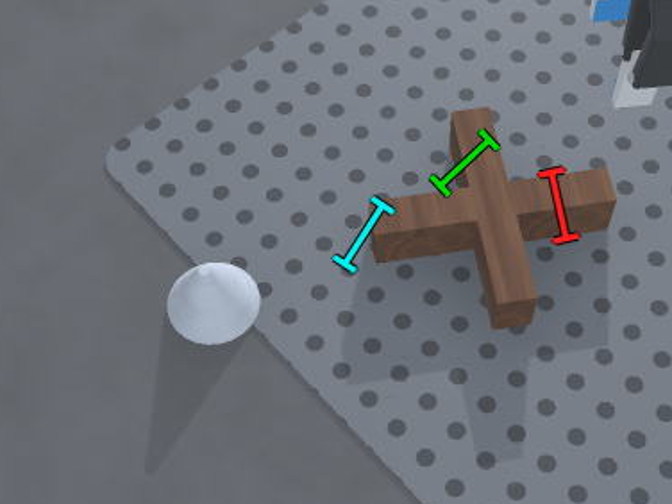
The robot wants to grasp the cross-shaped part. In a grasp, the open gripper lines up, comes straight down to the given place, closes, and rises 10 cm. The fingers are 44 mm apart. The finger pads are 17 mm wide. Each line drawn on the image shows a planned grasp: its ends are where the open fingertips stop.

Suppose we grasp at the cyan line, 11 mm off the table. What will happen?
It slips out as the fingers close.
